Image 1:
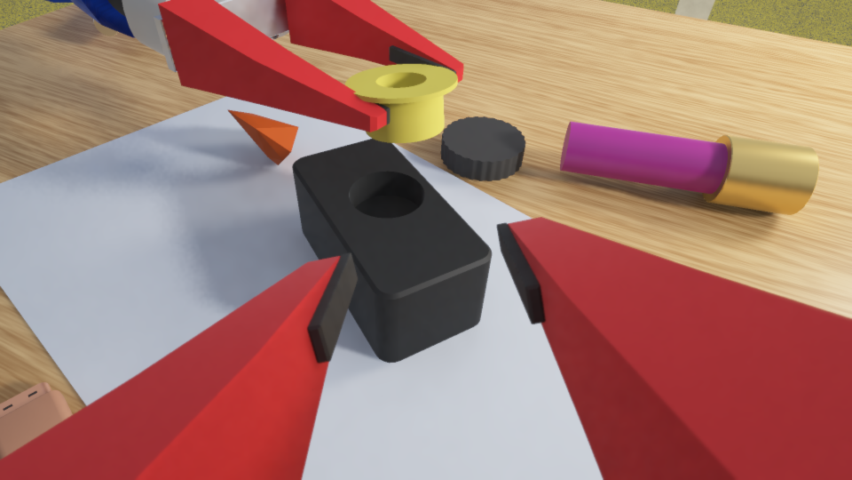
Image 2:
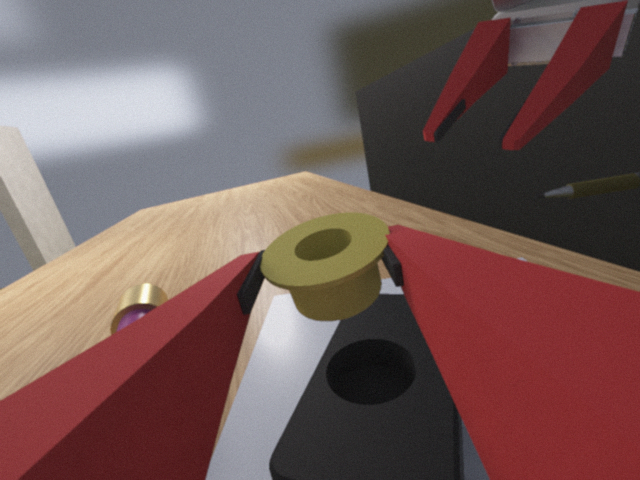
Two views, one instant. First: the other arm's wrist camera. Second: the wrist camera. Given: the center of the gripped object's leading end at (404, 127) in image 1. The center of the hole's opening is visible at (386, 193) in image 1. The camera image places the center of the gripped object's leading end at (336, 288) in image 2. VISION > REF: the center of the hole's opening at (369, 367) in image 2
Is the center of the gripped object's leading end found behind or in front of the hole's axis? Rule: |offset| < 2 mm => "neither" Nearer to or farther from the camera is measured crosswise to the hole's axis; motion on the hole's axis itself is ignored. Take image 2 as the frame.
Behind
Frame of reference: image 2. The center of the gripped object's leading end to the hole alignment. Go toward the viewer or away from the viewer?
Toward
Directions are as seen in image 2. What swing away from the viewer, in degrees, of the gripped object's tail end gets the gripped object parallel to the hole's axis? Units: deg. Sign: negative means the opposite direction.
10
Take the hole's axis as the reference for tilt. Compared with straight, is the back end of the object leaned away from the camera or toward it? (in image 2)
Toward the camera
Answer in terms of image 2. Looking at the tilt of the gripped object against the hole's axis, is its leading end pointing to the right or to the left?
Right
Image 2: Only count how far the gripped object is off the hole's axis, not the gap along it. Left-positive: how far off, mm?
6.6 mm
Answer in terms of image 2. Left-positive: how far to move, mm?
-6.6 mm
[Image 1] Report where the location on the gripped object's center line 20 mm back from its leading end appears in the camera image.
(401, 80)
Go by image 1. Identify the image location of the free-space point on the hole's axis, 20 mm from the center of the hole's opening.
(386, 158)
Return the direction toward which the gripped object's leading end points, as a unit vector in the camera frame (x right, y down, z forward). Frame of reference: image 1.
[0.05, 0.83, 0.55]
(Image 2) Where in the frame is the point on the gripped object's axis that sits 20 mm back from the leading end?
(323, 244)
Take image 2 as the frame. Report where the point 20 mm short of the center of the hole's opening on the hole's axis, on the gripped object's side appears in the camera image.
(361, 325)
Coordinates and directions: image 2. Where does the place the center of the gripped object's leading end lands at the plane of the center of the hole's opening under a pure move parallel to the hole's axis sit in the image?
(352, 362)
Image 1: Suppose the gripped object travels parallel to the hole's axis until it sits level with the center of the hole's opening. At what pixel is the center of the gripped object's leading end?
(403, 191)
